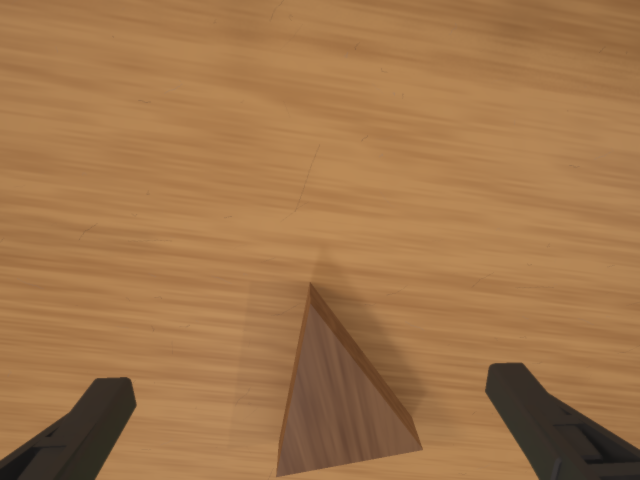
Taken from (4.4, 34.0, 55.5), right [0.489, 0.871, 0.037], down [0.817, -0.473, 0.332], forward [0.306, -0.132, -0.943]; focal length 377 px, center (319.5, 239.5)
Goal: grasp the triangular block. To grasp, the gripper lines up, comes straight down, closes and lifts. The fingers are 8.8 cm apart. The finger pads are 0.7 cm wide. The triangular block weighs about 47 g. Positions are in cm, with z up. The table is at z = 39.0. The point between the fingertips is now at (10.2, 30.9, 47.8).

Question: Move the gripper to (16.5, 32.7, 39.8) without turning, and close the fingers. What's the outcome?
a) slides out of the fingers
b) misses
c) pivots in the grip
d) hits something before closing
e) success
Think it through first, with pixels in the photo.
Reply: Open fingertips: (316, 349) and (493, 342)
Their height above the table: 0.8 cm
Way in: a finger hits the triangular block at (300, 374).
Answer: d
